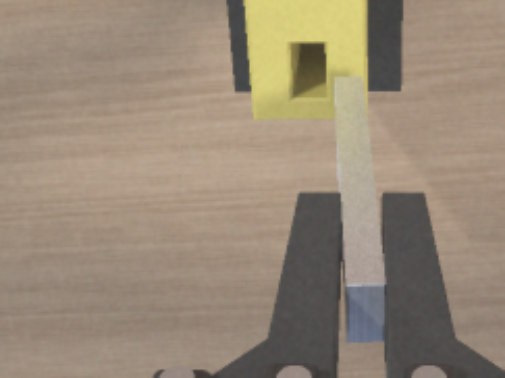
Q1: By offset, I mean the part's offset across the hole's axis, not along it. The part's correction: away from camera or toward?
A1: Toward the camera.
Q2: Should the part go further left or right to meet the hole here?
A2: left
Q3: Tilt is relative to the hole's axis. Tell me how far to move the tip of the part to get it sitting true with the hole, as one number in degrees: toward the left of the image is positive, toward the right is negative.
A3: -3°
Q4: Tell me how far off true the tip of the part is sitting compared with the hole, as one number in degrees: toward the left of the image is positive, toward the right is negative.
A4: 3°
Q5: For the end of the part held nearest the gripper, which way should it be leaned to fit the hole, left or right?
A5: left
